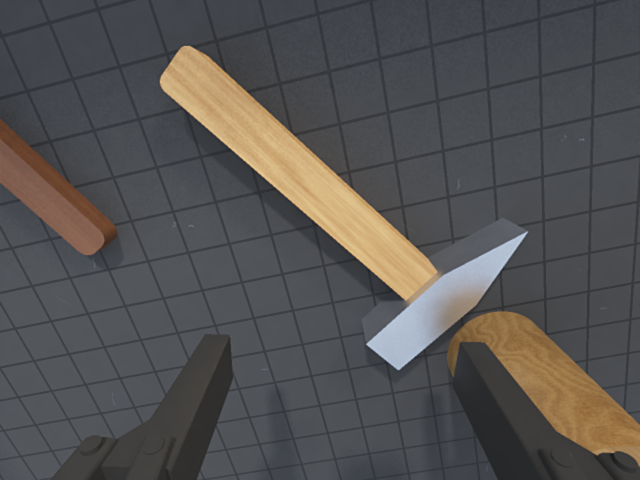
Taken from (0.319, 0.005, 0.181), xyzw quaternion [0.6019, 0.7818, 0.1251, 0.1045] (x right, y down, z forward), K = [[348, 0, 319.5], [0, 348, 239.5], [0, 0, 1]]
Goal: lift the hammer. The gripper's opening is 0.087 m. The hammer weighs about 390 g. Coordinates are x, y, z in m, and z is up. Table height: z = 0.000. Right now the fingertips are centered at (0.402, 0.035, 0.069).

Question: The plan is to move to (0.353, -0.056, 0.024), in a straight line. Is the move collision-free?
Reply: Yes
